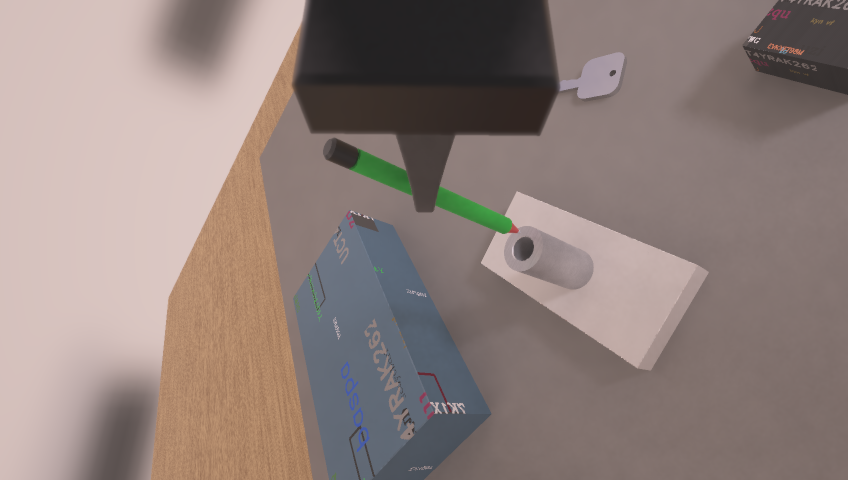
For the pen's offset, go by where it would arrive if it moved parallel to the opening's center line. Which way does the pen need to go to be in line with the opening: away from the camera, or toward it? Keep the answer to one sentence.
It needs to go toward the camera.

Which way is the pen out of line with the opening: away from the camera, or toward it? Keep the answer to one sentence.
It is out of line away from the camera.

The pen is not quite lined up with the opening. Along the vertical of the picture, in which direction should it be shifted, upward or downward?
Downward

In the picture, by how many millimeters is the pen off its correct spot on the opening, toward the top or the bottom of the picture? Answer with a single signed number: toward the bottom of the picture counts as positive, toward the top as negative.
-6.3 mm

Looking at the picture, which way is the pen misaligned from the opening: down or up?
Up
